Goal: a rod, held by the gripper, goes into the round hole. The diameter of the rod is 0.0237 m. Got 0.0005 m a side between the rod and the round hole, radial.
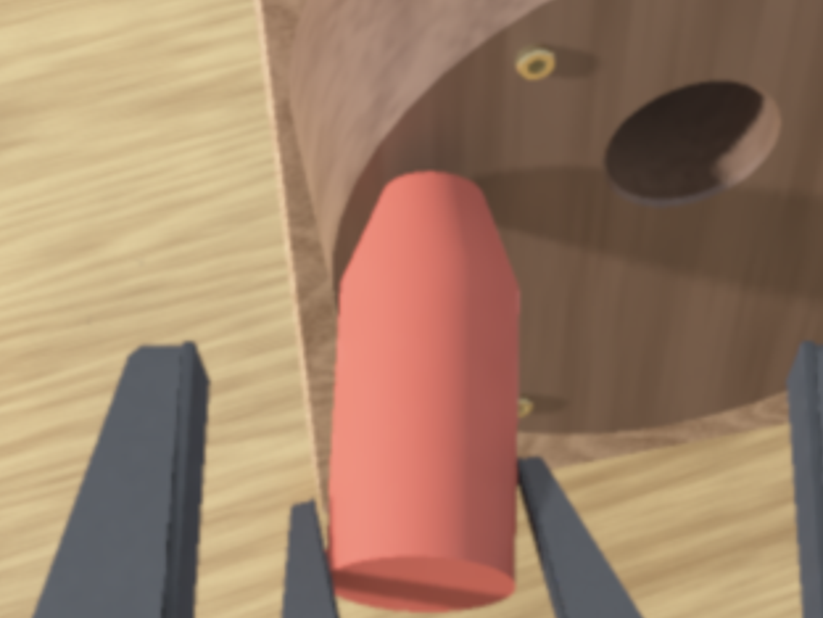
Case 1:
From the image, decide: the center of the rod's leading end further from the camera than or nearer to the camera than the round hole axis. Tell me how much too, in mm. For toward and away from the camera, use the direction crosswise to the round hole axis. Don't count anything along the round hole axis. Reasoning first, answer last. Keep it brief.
Tip at (433, 197), round hole at (691, 146)
Gap along the axis ≈ 3.4 mm
Pushed straight in, it lands at (428, 178)
Its miss has a component of 54.3 px nearer to the camera
Scale that way ≈ 4.47 px/mm
Offset = 54.3 / 4.47 = 12.1 mm
Final answer: 12.1 mm nearer

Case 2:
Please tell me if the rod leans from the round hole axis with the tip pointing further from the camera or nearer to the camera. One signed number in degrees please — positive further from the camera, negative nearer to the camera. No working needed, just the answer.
-7

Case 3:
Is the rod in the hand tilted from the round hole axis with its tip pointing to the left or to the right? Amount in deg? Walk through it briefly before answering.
Tip at (433, 197)
50 mm back along its center line: (421, 547)
If it were straight, that would be at (520, 509)
The difference has a component of 111.1 px to the left
At about 8.06 px/mm, that's 111.1 / 8.06 = 13.8 mm
Its rear end leans asin(13.8 / 50) = 16° that way, so its tip points to the right
Final answer: 16 degrees right

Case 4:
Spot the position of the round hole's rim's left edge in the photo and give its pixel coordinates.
(608, 174)

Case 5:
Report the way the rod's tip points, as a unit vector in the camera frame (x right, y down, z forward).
[0.02, -0.91, 0.40]

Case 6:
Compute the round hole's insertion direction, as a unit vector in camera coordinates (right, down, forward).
[-0.23, -0.81, 0.54]

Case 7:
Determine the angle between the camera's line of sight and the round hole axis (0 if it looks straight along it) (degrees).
53
